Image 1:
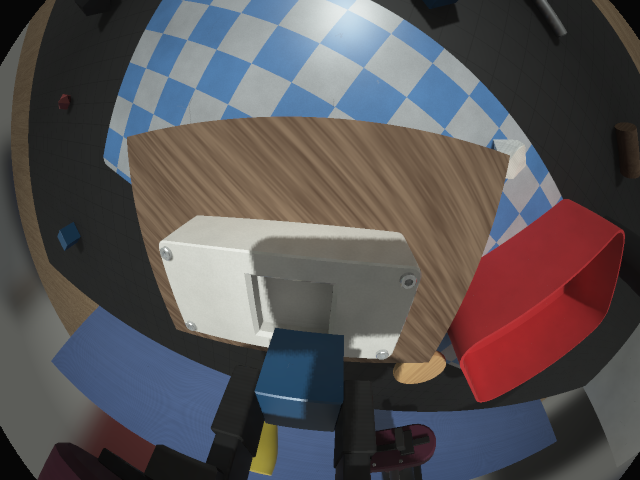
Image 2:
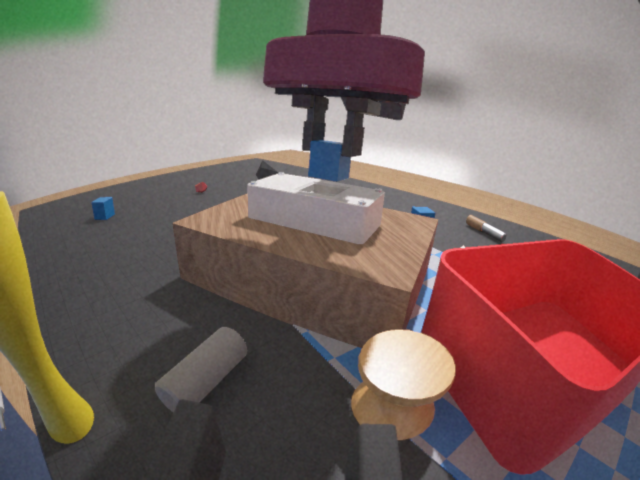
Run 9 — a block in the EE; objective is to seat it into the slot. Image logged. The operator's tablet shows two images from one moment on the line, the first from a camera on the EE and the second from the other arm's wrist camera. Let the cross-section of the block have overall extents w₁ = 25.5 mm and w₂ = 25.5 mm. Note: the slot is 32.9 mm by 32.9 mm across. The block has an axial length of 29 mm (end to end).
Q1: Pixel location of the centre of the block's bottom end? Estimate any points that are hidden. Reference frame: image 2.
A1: (328, 177)
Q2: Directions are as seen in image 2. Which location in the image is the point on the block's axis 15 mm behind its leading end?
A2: (330, 159)
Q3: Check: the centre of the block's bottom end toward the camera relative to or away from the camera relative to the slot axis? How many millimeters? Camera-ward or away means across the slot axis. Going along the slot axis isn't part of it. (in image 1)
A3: Away, 7.2 mm
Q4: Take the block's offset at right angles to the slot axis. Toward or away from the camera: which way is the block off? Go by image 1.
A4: Away from the camera
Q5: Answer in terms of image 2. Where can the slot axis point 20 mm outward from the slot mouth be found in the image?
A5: (323, 165)
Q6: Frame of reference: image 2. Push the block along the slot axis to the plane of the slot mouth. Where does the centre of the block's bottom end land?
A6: (328, 192)
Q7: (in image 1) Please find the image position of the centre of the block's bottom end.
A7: (308, 352)
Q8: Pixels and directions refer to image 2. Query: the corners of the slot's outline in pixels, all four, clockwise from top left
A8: (296, 189), (314, 181), (347, 187), (332, 195)
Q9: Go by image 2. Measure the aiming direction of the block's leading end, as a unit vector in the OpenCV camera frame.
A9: [-0.09, 0.93, 0.36]
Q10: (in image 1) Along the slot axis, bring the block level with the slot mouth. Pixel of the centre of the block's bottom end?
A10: (312, 330)
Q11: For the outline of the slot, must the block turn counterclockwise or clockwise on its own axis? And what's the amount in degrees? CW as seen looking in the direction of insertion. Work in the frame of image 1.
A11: 0°
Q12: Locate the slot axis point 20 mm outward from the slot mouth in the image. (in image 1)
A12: (280, 351)
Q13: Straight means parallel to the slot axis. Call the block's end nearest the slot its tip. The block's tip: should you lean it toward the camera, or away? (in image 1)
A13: toward
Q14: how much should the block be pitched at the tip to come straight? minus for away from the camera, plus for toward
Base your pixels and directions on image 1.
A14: +3°
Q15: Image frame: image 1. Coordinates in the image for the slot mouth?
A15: (290, 314)
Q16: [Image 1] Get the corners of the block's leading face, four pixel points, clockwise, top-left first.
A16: (276, 327), (342, 335), (335, 371), (280, 365)
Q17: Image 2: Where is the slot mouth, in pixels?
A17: (322, 188)
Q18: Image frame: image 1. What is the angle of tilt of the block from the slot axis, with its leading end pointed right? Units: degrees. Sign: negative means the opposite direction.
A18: 0
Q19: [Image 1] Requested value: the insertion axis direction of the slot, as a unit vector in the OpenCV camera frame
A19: [0.07, -0.46, 0.89]
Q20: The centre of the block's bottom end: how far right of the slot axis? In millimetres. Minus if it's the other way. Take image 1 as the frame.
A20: 10.4
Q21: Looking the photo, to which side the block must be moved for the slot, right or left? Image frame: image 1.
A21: Left
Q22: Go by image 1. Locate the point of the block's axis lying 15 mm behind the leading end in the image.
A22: (303, 382)
